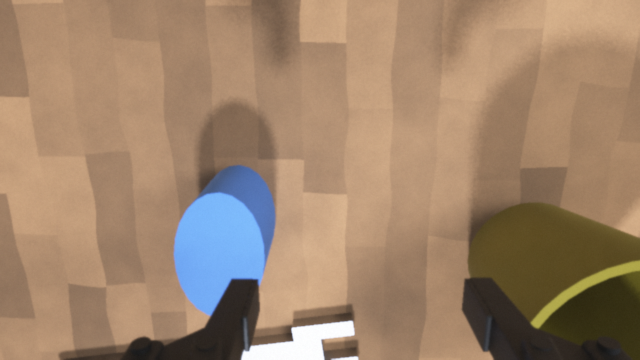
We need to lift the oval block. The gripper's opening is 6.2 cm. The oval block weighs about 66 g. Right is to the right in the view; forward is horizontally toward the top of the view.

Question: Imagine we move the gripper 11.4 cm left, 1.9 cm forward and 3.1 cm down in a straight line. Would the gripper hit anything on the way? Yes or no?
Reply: No
